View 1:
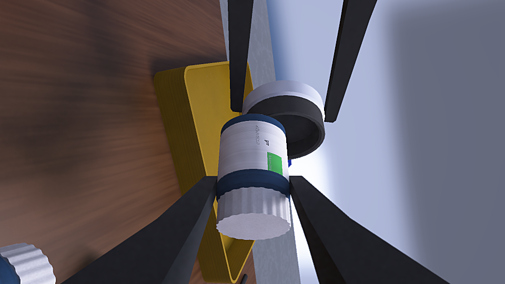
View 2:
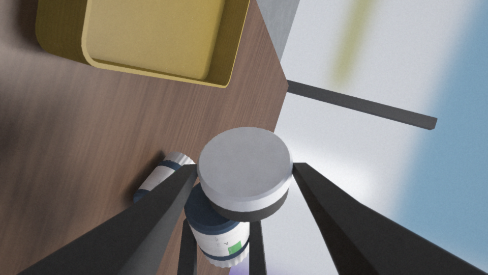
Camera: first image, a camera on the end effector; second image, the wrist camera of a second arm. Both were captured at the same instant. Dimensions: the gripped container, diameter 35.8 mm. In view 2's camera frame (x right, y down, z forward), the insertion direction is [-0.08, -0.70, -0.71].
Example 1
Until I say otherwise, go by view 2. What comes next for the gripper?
Move the gripped container 20.1 mm to the right and 4.0 mm away from the viewer. Then slide it straight in.
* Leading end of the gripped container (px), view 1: (253, 132)
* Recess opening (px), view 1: (284, 138)
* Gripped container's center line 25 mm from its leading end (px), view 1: (253, 170)
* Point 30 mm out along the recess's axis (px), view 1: (287, 184)
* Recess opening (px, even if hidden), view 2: (247, 185)
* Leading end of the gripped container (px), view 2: (214, 200)
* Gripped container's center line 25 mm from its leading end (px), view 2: (220, 222)
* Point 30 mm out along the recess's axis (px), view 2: (250, 212)
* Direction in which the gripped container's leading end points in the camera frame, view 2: [-0.08, -0.69, -0.72]
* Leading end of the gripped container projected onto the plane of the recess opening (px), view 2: (213, 198)
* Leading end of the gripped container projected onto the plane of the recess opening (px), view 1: (253, 129)
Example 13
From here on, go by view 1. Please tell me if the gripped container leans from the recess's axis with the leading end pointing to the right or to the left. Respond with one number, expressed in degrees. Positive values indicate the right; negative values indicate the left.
0
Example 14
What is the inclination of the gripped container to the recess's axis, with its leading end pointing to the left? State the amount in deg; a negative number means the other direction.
0
